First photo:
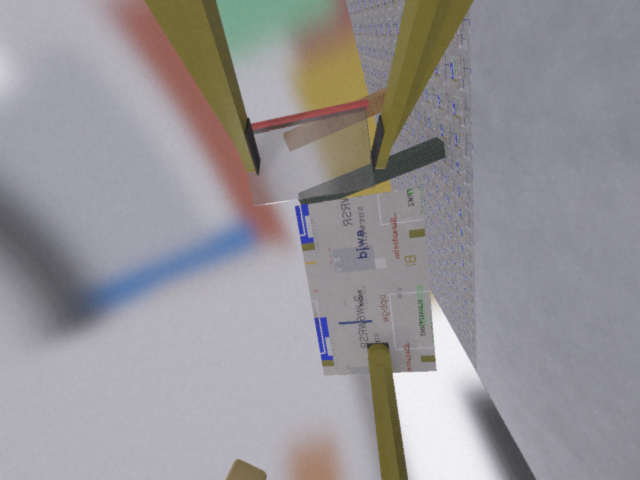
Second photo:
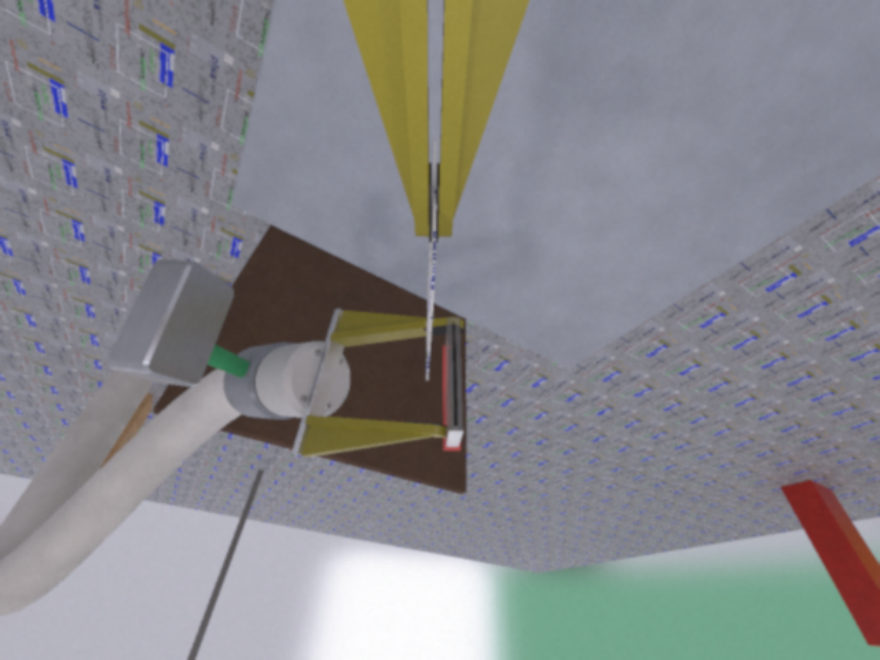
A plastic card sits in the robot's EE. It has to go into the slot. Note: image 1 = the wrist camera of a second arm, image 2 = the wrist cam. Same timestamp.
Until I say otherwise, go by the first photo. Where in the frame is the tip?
[355, 196]

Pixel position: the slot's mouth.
[313, 197]

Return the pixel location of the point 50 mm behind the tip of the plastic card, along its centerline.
[369, 304]

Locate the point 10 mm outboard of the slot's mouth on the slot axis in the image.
[316, 217]

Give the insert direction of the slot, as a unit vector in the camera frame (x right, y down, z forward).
[-0.15, -0.98, -0.15]

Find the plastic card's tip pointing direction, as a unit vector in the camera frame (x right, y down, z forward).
[-0.16, -0.97, -0.18]

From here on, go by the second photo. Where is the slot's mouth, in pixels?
[454, 370]

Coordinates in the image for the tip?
[427, 330]

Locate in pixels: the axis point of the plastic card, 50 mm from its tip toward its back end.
[431, 269]

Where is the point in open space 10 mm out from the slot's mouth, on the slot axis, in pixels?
[456, 361]

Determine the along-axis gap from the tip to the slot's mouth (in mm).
3 mm

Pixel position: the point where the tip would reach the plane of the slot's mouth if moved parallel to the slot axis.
[428, 333]

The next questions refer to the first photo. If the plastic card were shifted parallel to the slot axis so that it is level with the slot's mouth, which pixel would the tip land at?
[354, 190]

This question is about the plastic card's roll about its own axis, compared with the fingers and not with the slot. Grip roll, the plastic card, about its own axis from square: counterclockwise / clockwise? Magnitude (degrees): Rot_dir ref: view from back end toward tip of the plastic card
0°

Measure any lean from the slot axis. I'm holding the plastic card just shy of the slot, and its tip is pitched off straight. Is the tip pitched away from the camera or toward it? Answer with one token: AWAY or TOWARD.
TOWARD

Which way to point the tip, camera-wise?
Away from the camera.

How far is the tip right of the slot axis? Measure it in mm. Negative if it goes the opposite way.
19

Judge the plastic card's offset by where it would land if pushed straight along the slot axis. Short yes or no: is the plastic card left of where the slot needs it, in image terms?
No

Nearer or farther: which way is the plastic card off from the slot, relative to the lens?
Nearer

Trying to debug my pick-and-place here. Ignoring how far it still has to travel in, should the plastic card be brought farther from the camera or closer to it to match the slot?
Farther
